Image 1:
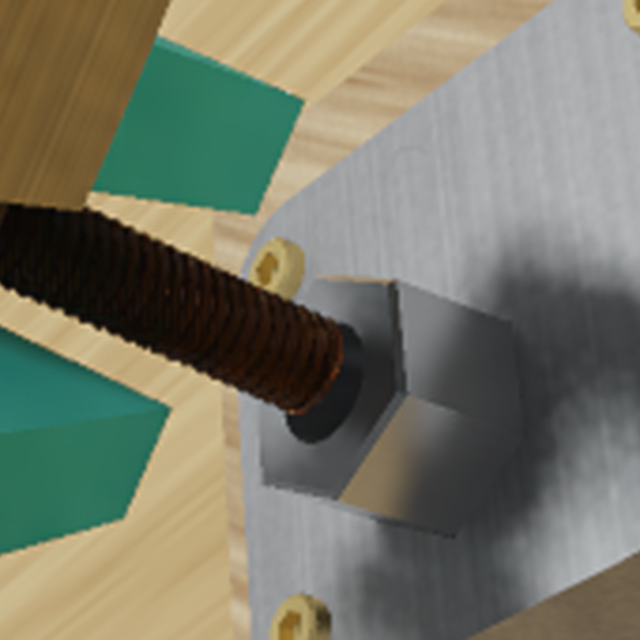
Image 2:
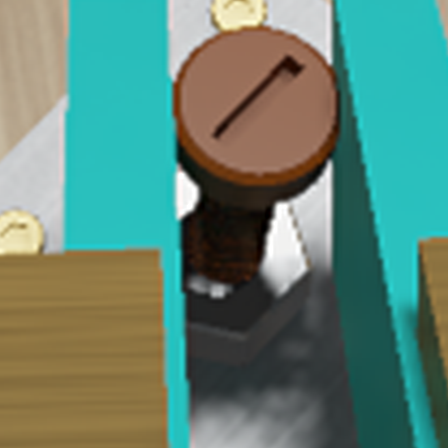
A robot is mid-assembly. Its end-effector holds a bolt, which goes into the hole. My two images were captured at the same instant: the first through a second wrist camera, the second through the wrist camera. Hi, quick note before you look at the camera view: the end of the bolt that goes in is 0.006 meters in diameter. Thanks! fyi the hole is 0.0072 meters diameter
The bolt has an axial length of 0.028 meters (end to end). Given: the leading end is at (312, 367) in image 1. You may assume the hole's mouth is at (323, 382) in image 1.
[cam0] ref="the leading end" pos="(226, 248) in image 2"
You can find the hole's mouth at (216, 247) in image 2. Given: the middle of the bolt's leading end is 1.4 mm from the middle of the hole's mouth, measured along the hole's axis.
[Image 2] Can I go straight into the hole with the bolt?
No. Swing the bolt's rear end 3 deg left and 5 deg closer to the camera, pivoting on its leading end. Shift the bolt 0.1 cm left. Then push it straight in.
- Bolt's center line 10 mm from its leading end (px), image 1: (168, 302)
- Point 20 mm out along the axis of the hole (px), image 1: (28, 280)
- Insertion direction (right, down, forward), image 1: [0.79, 0.27, 0.56]
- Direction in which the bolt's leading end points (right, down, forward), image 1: [0.79, 0.35, 0.49]
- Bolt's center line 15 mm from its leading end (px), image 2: (242, 174)
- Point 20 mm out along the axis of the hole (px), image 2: (219, 170)
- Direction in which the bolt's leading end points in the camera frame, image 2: [0.00, 0.36, 0.93]
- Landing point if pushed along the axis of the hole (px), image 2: (225, 253)
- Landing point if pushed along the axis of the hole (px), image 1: (332, 374)
